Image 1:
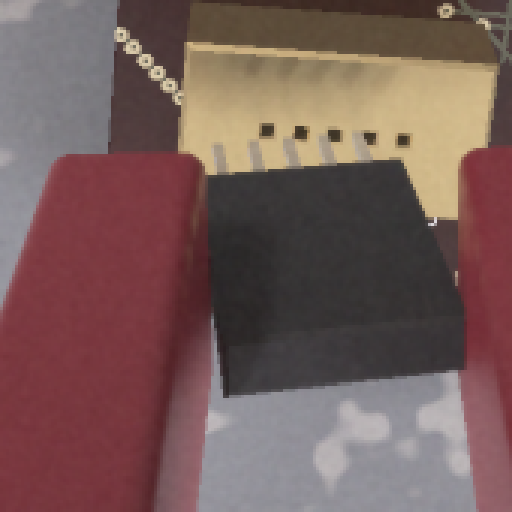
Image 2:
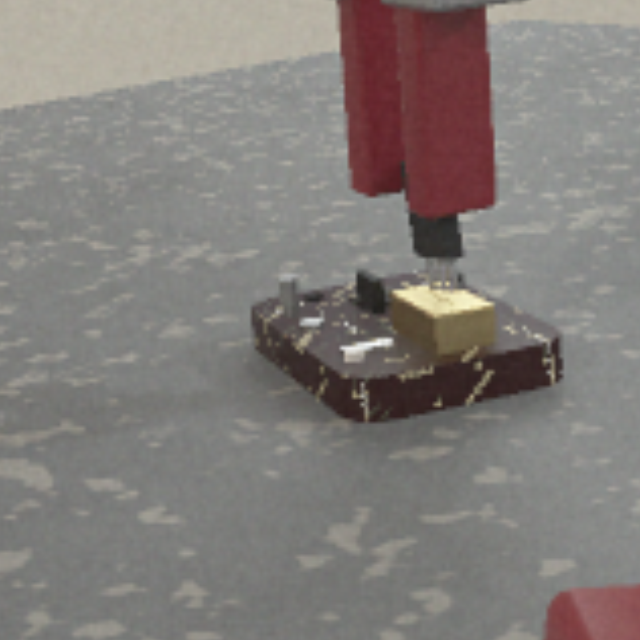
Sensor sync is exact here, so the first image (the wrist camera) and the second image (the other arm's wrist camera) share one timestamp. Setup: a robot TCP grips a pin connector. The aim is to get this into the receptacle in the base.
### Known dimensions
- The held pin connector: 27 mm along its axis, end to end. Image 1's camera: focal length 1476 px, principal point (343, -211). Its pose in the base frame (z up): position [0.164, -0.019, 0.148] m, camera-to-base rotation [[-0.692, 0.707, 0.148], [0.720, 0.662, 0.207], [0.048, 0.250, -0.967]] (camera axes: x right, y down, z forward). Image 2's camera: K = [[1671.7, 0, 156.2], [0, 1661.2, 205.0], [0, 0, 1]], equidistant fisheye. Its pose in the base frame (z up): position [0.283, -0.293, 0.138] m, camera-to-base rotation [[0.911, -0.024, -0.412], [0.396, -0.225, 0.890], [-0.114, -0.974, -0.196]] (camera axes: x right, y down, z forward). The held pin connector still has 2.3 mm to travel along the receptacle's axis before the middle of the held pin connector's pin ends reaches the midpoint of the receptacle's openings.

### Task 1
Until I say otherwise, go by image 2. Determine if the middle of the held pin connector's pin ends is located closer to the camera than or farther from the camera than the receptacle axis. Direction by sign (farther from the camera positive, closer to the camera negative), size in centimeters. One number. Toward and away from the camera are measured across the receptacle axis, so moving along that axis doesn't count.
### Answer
-0.35

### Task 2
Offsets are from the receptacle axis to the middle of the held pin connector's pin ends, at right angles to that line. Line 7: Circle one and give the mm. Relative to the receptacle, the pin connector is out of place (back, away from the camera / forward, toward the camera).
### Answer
Forward, toward the camera, 3.5 mm

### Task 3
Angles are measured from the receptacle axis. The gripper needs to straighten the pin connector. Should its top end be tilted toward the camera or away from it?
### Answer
toward

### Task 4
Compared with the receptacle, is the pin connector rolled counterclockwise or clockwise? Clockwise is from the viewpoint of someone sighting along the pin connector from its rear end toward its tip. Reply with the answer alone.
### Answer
Counterclockwise

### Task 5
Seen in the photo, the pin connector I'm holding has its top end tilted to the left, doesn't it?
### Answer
Yes

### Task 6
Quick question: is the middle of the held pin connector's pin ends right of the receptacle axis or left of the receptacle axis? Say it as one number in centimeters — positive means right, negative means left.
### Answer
0.09

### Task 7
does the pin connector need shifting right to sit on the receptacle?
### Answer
no

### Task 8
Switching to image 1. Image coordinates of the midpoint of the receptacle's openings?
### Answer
(335, 136)

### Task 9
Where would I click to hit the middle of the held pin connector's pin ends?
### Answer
(288, 142)

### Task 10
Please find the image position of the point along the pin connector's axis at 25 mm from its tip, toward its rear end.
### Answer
(342, 341)

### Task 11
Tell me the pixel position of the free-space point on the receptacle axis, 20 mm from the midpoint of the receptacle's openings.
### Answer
(349, 293)

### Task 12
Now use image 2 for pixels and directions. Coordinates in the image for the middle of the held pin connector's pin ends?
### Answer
(444, 291)

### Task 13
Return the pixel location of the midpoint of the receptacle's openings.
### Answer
(440, 298)

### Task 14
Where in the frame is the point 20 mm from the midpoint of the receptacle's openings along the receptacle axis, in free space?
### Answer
(433, 201)

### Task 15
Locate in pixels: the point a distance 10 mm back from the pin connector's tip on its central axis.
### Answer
(437, 242)

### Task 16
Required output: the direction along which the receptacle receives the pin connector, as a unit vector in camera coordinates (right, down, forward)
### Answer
[0.11, 0.97, 0.20]

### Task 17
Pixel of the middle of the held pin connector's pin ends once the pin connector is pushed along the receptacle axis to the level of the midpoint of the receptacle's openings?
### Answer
(445, 302)

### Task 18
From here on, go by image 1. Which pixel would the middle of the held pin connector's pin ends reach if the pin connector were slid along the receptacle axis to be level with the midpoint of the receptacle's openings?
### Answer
(287, 126)

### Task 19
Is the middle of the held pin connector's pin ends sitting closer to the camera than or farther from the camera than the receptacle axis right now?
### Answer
Closer
